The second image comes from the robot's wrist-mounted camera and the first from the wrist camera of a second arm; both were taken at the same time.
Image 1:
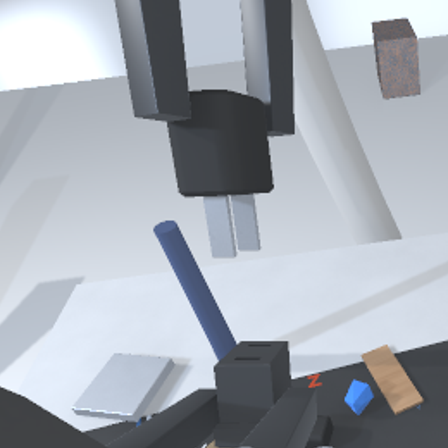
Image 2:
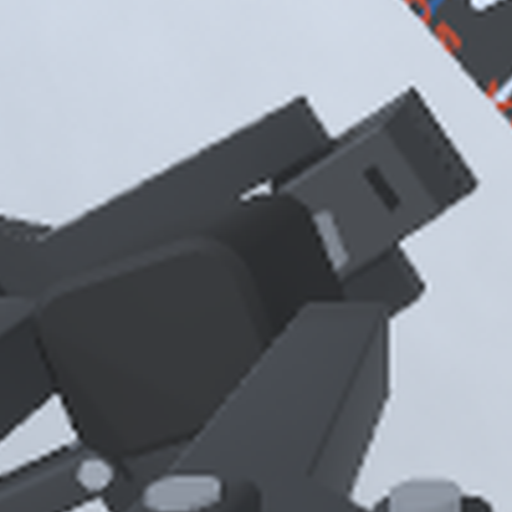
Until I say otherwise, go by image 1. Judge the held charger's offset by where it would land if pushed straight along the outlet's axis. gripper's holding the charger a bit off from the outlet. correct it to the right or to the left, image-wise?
to the right

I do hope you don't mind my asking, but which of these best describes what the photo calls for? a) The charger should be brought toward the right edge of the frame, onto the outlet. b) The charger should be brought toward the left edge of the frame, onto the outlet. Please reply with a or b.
a

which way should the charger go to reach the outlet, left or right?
right

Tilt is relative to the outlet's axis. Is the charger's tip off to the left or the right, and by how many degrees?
The right, 3°
